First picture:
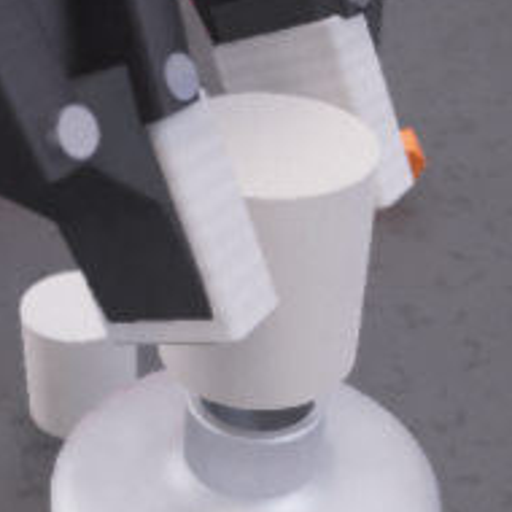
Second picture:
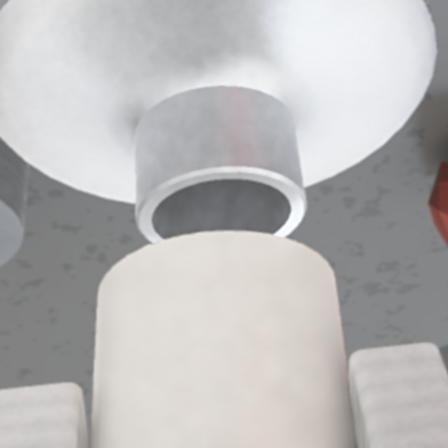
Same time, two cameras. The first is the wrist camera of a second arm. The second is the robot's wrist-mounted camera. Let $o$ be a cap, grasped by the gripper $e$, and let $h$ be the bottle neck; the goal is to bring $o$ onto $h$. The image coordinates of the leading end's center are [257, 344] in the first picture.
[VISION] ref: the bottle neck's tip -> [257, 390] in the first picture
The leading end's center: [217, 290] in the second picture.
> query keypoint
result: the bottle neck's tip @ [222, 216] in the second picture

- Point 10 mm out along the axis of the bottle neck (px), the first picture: [262, 334]
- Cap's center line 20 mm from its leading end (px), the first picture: [263, 216]
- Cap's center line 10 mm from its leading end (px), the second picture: [221, 382]
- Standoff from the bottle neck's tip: 9 mm
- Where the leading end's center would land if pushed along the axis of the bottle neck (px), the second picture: [212, 217]
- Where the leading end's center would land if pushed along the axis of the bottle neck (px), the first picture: [252, 395]

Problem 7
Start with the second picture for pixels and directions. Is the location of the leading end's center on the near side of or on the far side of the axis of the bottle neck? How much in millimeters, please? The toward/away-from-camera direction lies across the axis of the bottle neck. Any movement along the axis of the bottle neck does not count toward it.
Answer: 0 mm

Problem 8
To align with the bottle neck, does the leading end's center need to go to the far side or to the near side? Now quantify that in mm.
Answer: 0 mm

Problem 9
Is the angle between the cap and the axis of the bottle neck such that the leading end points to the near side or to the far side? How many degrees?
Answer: 1 degree to the far side

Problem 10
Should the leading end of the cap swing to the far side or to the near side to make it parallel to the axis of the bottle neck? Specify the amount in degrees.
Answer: 1 degree to the near side

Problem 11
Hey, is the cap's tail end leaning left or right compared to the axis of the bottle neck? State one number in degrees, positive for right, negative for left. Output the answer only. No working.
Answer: -1
